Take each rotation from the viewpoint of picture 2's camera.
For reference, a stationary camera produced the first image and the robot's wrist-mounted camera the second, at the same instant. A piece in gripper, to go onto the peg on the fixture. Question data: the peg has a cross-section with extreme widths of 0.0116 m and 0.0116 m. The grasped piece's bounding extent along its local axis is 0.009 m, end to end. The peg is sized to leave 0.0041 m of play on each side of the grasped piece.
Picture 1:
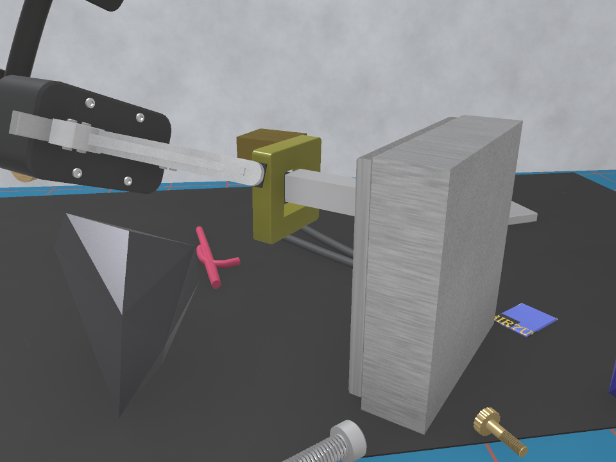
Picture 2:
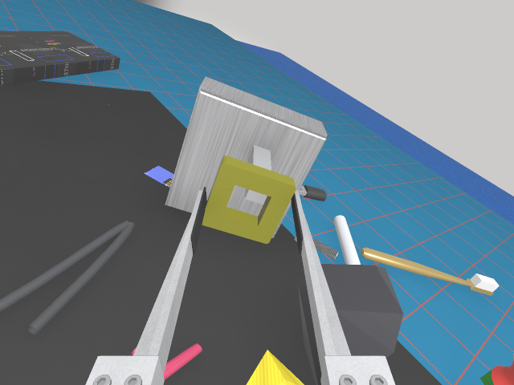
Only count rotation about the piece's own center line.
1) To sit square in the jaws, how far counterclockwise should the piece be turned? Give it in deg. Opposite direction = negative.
20.7
